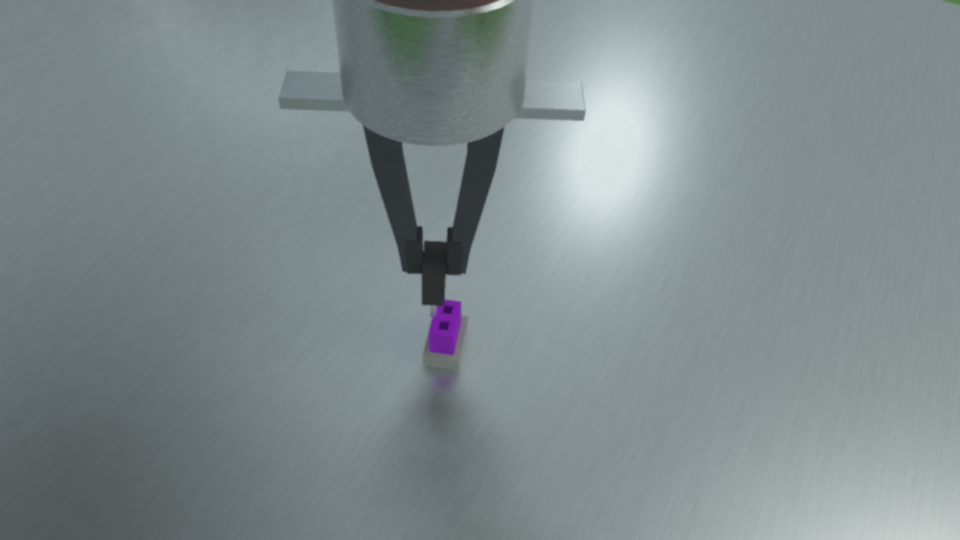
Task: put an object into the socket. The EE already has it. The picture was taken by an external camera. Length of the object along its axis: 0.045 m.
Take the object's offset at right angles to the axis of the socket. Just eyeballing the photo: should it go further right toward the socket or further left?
It should go further right.
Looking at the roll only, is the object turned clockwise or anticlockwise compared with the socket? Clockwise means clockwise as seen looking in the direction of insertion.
anticlockwise
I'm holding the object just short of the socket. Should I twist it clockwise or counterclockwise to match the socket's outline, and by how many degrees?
Clockwise, 9 degrees.
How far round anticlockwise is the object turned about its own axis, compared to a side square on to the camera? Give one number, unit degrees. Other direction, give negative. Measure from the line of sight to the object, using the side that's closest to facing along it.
-2
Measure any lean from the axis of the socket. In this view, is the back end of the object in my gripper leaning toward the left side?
No
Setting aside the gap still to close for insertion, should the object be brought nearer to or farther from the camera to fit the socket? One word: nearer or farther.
nearer
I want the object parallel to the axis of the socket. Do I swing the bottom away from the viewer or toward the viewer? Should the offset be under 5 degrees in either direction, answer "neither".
neither
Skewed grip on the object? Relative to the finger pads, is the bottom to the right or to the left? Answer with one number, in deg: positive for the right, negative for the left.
-1
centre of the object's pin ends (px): (433, 306)
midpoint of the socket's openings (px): (445, 317)
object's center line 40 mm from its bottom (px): (434, 263)
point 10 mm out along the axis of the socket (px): (445, 307)
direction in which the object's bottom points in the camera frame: [-0.06, 0.63, 0.77]
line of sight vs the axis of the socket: 36 degrees
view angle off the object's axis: 37 degrees
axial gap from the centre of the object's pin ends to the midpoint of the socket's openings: 7 mm
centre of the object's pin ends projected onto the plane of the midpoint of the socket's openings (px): (434, 313)
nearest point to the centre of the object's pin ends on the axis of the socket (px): (445, 310)
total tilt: 2 degrees
